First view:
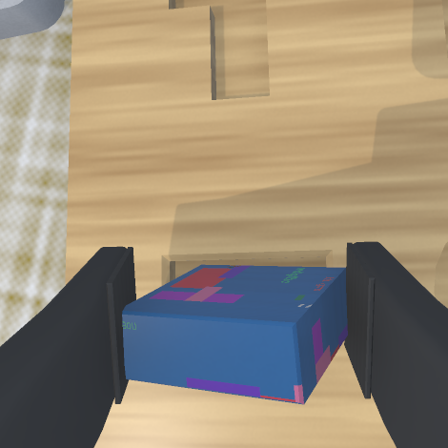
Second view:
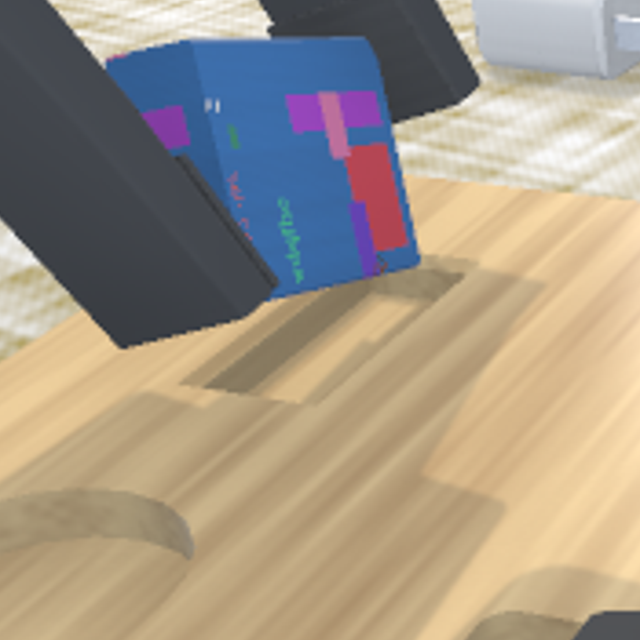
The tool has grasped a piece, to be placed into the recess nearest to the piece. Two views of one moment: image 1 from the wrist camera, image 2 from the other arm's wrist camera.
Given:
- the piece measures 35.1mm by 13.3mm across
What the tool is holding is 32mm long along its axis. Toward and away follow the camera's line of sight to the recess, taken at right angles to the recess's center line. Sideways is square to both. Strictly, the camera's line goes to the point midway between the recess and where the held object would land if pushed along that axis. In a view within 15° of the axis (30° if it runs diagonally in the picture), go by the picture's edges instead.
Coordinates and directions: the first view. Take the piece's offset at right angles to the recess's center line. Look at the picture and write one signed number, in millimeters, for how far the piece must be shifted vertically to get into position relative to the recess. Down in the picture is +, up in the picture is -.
+0.9 mm
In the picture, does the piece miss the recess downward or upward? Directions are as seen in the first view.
It misses upward in the picture.
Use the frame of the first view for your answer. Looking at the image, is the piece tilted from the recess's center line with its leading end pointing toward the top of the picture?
yes
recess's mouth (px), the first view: (246, 295)
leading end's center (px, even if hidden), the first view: (272, 294)
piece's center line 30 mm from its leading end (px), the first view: (208, 349)
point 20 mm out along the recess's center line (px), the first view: (232, 302)
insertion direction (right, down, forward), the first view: [0.15, 0.16, 0.98]
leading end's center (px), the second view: (302, 290)
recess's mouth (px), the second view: (339, 318)
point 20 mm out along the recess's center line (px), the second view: (311, 186)
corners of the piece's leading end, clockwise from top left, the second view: (172, 317), (344, 277), (416, 267), (252, 305)
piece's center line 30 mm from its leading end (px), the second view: (250, 63)
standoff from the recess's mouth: 8.1 mm
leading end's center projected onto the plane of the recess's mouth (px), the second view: (314, 343)
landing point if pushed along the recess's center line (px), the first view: (275, 291)
